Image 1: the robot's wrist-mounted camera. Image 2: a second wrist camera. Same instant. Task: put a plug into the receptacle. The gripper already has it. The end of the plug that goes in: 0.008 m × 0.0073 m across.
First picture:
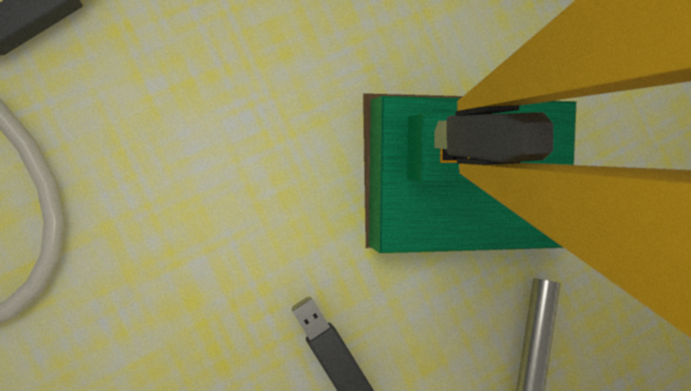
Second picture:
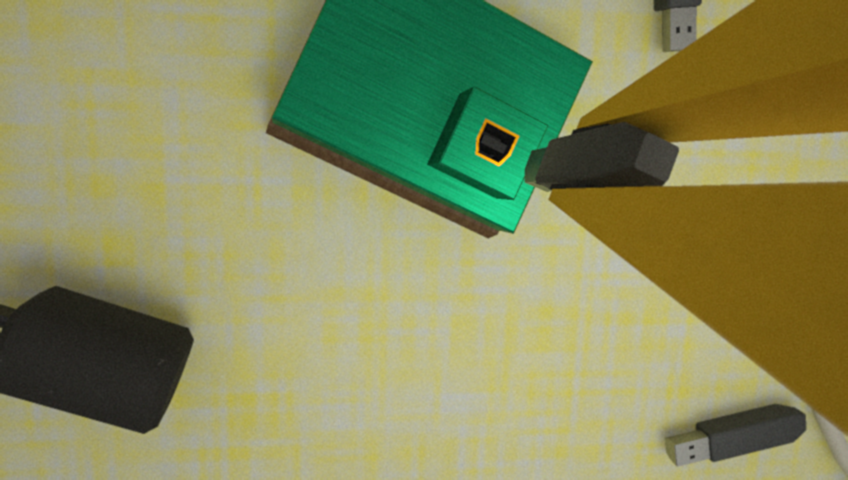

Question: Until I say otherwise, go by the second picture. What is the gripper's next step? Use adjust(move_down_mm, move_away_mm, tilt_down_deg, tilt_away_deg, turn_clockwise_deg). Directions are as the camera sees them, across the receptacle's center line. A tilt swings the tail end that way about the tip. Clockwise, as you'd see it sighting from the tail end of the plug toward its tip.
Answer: adjust(-7.8, -5.3, 2, -2, 3)
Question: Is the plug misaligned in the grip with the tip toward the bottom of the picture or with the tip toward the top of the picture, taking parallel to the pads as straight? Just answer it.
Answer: down
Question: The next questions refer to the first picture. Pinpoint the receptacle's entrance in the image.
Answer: (455, 148)
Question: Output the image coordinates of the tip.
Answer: (448, 133)
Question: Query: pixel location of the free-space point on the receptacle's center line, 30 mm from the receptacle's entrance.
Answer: (501, 147)
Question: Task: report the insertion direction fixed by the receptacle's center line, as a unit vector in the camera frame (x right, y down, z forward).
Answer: [-0.20, -0.08, 0.98]
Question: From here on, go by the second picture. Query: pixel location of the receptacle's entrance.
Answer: (494, 143)
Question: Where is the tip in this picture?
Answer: (540, 172)
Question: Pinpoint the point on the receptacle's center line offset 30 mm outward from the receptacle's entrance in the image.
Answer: (539, 135)
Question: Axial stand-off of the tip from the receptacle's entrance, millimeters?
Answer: 15 mm
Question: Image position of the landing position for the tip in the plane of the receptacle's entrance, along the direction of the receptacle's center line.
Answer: (518, 173)
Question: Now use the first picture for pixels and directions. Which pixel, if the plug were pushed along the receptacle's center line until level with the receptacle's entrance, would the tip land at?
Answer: (429, 135)
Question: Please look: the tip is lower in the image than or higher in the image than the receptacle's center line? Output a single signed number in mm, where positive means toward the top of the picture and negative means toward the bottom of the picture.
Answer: +4
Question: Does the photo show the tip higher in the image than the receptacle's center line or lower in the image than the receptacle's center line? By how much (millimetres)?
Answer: 4 mm higher
